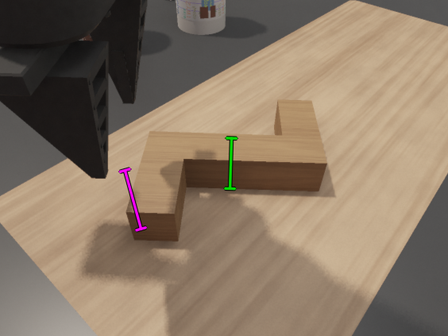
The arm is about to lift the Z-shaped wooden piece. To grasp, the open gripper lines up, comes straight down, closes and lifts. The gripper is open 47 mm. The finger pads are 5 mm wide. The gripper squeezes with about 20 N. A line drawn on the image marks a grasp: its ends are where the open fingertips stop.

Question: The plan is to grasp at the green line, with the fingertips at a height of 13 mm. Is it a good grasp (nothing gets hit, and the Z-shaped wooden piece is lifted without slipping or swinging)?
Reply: Yes.
